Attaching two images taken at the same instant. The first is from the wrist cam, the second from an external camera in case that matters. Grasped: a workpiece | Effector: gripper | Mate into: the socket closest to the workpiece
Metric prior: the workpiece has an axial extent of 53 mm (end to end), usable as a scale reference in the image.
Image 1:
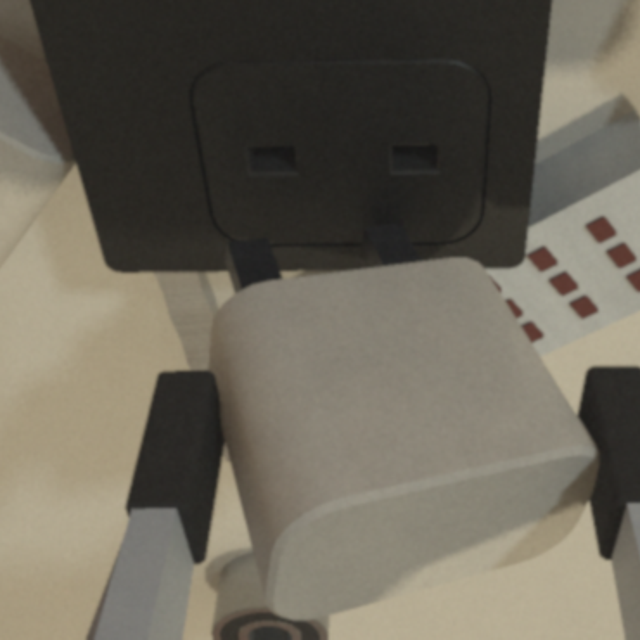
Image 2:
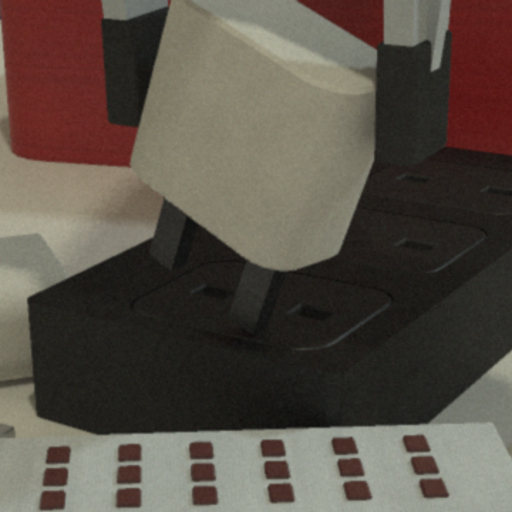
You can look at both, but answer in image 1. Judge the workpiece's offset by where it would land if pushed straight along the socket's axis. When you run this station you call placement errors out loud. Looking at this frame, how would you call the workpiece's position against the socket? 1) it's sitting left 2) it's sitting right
1
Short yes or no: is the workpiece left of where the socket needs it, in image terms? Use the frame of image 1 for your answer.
Yes
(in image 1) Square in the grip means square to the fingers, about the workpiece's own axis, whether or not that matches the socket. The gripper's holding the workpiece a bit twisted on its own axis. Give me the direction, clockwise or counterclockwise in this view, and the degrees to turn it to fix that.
Counterclockwise, 10°
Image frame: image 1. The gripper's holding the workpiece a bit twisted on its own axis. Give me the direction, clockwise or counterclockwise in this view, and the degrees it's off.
Clockwise, 10°
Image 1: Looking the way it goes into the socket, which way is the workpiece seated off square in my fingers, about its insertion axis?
Clockwise
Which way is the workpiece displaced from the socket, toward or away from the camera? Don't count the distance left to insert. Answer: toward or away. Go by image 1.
away
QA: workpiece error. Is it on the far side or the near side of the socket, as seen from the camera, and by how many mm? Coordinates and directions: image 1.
Far side, 12.5 mm
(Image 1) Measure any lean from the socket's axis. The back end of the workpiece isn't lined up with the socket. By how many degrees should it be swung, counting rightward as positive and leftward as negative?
-20°
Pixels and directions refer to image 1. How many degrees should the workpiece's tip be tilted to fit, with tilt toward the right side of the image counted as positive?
20°
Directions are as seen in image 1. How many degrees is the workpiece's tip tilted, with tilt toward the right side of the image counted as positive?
-20°
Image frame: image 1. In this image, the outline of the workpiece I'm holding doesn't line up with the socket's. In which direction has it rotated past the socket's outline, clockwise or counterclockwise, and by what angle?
Clockwise, 10°.
